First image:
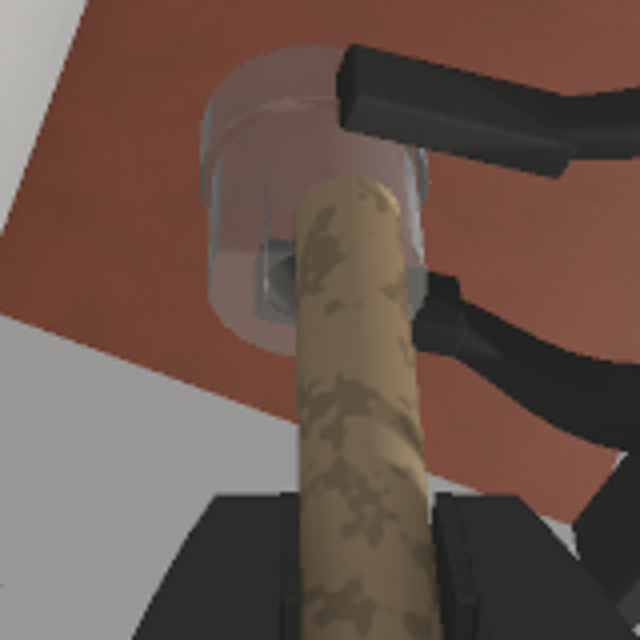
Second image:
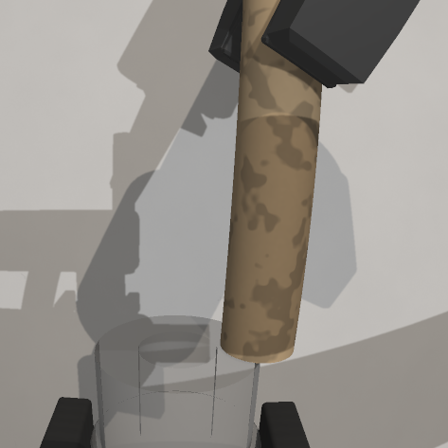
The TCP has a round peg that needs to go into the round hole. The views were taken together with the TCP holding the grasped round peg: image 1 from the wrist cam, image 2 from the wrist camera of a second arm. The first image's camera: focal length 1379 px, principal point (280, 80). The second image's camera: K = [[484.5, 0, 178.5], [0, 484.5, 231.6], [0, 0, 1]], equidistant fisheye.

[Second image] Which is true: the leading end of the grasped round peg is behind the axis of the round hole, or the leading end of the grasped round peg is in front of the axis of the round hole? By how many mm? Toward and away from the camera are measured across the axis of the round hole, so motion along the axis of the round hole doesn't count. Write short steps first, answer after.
The second image: leading end at (257, 345), round hole at (177, 348)
The first image: leading end at (347, 215), round hole at (316, 286)
Let g be the gap along the axis, d the offset away from the second image's camera, and s the offset to the right in the second image
s ≈ 10.7 mm
In the second image it looks 0.5 mm out along the axis: 0.88 g + 0.47 d - 0.04 s = 0.5
In the first image it looks 3.1 mm across the axis (right is positive): -0.91 d + 0.42 s = 3.1
Solving: g = 0.2 mm, d = 1.5 mm
Final answer: behind, 1.5 mm
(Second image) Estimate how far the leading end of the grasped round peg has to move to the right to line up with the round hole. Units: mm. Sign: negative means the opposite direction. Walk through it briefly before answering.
Leading end at (257, 345), round hole at (177, 348)
Gap along the axis ≈ 0.3 mm
Pushed straight in, it lands at (256, 347)
Its miss has a component of 79.0 px to the right
Scale that way ≈ 7.42 px/mm
Offset = 79.0 / 7.42 = 10.6 mm
Final answer: -10.6
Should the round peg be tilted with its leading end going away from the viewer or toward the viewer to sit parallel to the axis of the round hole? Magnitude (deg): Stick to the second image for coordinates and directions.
away, 1°
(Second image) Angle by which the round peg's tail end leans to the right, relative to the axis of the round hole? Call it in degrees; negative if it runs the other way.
2
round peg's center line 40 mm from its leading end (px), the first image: (368, 589)
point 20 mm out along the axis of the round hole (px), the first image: (320, 453)
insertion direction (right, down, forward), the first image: [0.00, -0.63, 0.78]
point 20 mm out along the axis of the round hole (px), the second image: (180, 200)
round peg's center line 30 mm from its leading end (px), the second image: (278, 119)
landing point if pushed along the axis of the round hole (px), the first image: (346, 213)
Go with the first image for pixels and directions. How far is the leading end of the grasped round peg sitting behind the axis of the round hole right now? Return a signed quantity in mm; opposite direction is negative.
-10.2
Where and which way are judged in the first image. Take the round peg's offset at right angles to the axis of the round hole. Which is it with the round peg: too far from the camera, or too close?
Too close to the camera, 10.2 mm.
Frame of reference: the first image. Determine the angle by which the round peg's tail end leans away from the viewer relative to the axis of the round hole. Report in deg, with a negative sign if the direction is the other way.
-2
